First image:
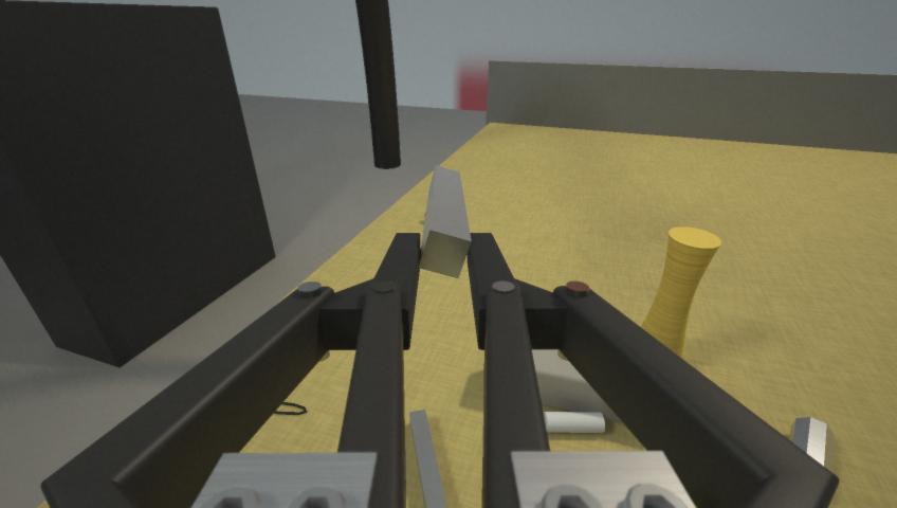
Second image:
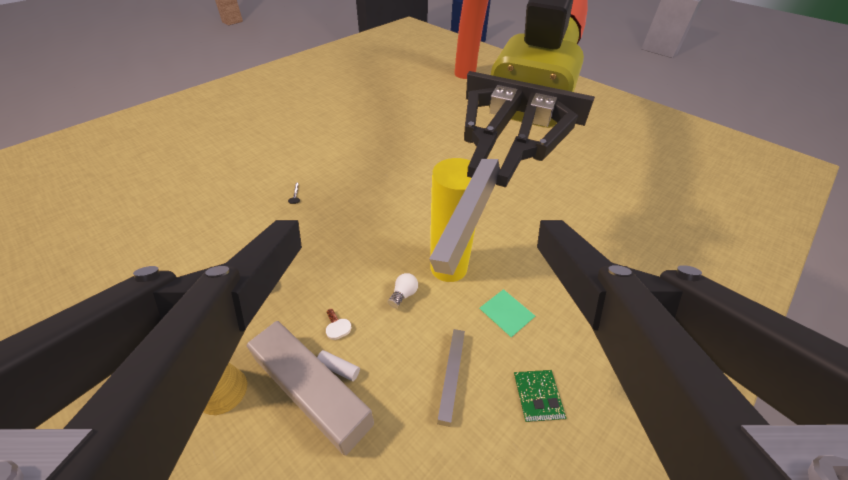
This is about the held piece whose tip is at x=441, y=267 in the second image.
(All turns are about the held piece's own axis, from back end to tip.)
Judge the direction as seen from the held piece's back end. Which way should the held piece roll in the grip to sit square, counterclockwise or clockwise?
Counterclockwise

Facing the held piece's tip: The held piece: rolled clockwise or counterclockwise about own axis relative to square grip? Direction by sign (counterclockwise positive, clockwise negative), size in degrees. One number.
+17
